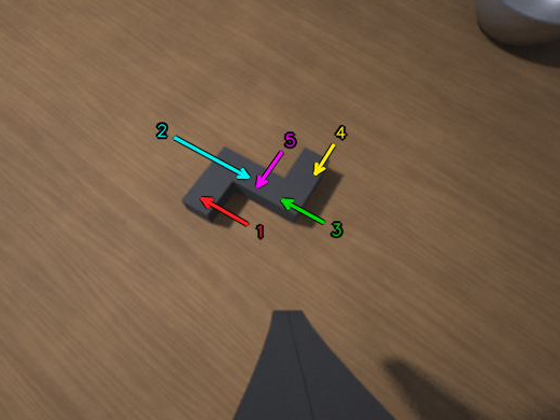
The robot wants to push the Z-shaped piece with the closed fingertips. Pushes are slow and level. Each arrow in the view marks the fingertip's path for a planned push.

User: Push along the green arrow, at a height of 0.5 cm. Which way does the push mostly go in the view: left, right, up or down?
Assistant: left

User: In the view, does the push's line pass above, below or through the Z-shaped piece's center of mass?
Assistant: Through it

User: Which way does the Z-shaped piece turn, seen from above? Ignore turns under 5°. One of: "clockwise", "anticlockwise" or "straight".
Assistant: straight
